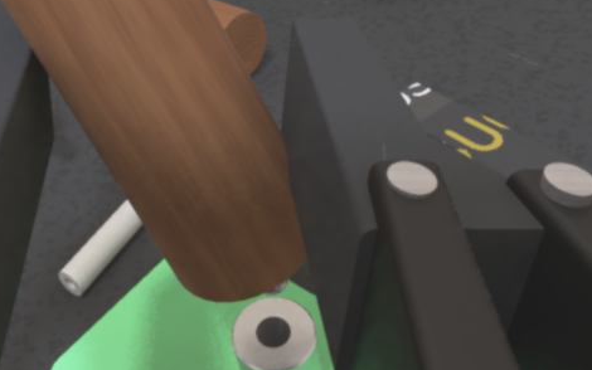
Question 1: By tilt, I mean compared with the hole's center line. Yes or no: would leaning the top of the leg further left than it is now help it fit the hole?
no
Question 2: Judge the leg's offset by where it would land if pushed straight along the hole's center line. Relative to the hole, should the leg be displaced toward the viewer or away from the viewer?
Toward the viewer
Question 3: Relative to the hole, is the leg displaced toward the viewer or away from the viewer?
Away from the viewer
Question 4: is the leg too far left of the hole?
no
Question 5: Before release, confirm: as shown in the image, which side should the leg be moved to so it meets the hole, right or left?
Left
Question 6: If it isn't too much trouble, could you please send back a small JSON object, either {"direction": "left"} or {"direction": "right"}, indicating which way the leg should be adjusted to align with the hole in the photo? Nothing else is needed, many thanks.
{"direction": "left"}
